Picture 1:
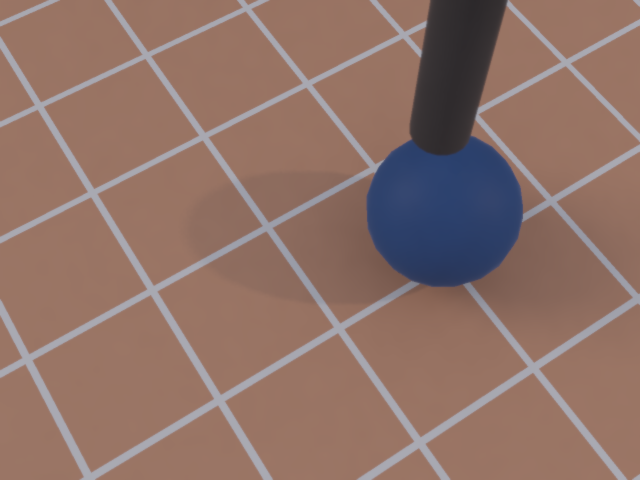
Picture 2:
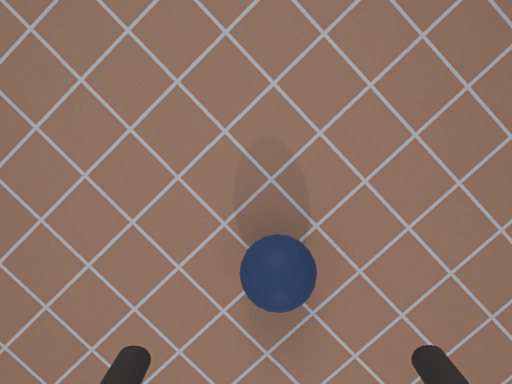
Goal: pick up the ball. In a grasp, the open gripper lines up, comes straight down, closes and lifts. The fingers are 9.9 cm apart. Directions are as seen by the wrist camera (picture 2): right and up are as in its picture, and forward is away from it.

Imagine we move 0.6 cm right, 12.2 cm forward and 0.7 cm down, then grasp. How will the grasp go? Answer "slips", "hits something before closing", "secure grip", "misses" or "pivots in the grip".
slips

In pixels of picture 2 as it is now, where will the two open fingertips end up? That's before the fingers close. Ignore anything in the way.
[205, 297] and [354, 297]

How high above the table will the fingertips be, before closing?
3.4 cm

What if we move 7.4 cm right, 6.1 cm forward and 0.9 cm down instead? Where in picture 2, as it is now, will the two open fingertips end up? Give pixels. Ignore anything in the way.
[319, 329] and [508, 329]

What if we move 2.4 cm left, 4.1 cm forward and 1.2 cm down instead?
[122, 349] and [329, 349]

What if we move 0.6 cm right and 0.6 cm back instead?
[164, 364] and [432, 364]

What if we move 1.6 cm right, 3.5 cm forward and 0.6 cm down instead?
[203, 341] and [416, 341]

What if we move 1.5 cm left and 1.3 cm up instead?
[111, 323] and [370, 323]

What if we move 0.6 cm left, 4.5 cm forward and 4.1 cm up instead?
[161, 238] and [364, 237]
